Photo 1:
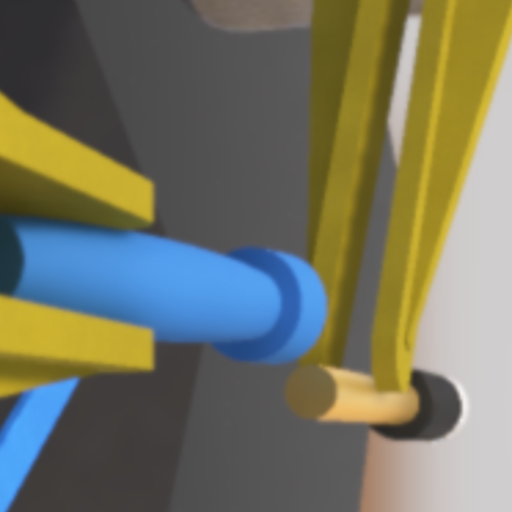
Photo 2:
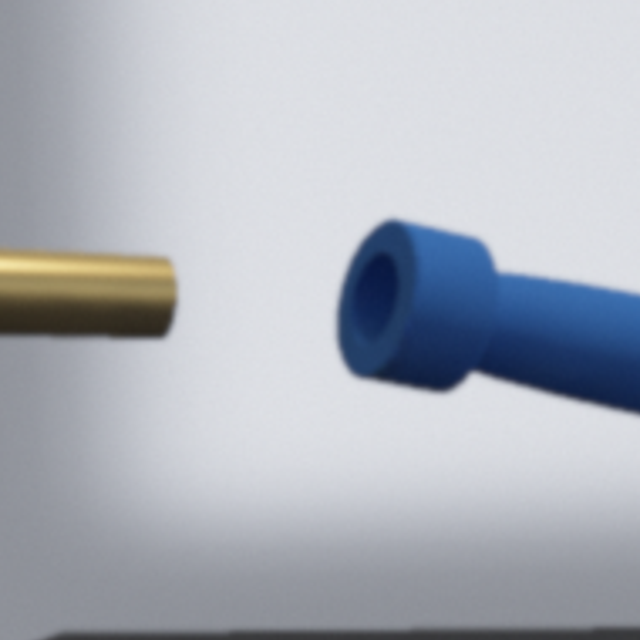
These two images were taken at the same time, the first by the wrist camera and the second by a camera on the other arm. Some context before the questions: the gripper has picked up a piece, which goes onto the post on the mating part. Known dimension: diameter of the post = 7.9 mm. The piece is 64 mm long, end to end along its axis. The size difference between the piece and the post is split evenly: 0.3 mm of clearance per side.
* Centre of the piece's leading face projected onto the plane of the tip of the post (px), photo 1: x=307, y=318
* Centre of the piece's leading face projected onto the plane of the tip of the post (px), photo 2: x=207, y=291
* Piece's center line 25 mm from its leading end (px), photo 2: x=605, y=347
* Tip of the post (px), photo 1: x=311, y=391

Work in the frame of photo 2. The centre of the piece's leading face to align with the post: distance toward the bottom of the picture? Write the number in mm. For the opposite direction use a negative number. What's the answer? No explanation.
0.7

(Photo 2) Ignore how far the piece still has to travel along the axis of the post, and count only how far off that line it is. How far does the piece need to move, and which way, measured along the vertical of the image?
0.7 mm toward the bottom

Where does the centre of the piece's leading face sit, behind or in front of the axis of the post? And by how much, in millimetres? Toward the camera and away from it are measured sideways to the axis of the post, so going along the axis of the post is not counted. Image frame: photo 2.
In front, 10.6 mm

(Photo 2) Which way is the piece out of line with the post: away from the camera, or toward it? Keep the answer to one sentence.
It is out of line toward the camera.
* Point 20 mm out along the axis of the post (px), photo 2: x=356, y=305
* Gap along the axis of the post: 16.2 mm
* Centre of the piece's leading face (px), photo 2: x=373, y=298
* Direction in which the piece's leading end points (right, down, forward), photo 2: [-0.93, -0.15, -0.34]
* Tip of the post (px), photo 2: x=162, y=298
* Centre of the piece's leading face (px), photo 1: x=276, y=308

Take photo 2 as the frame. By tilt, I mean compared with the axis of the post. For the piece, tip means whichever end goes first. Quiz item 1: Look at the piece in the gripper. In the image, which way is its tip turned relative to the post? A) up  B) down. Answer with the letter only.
A
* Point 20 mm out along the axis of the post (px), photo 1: x=271, y=386

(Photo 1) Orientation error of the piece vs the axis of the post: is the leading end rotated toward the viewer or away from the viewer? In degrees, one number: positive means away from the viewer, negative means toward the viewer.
-8.2

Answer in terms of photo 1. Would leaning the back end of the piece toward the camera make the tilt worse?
No
